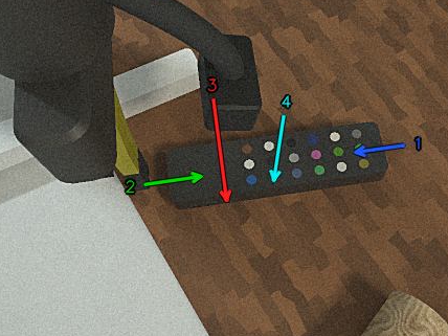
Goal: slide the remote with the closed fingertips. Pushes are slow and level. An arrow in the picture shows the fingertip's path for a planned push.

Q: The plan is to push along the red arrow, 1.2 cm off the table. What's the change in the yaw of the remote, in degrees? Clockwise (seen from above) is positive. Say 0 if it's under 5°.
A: -33
